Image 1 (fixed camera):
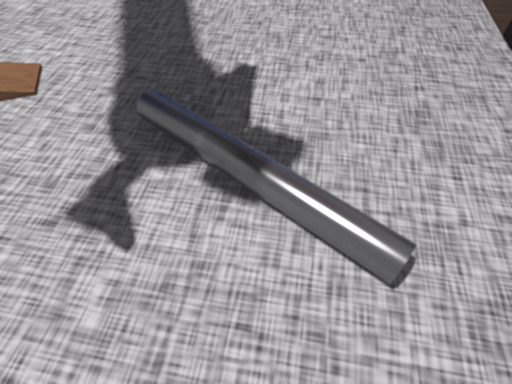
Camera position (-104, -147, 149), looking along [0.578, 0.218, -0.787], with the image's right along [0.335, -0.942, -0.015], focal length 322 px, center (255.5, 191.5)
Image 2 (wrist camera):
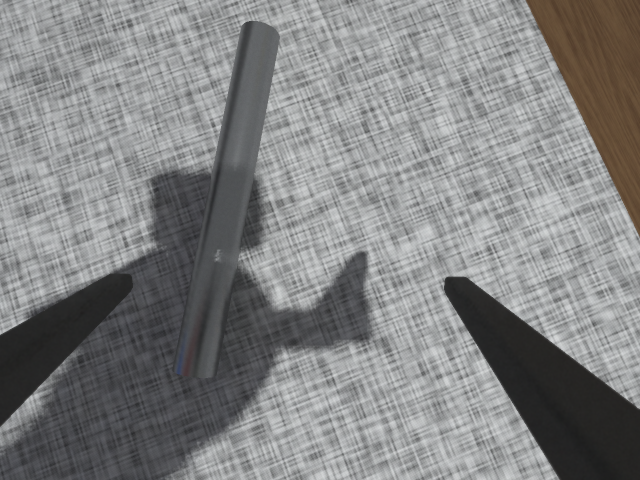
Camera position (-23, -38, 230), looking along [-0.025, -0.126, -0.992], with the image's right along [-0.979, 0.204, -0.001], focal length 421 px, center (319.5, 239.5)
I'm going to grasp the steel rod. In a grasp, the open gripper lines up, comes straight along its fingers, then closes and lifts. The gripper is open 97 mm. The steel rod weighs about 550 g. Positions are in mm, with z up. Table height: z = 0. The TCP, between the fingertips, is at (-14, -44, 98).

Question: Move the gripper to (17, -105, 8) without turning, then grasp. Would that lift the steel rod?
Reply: Yes

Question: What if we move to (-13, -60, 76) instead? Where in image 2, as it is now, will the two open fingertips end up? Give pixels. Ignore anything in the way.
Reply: (148, 241) and (412, 244)

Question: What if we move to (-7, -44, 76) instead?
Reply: (139, 287) and (406, 289)

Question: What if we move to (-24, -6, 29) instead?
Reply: (231, 361) and (440, 363)

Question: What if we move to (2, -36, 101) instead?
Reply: (76, 316) and (399, 319)

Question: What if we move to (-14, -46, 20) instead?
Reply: (201, 281) and (397, 283)

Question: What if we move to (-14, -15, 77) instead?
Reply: (171, 364) and (446, 366)

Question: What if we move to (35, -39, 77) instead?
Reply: (25, 325) and (296, 328)

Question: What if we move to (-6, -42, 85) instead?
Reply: (125, 292) and (410, 295)
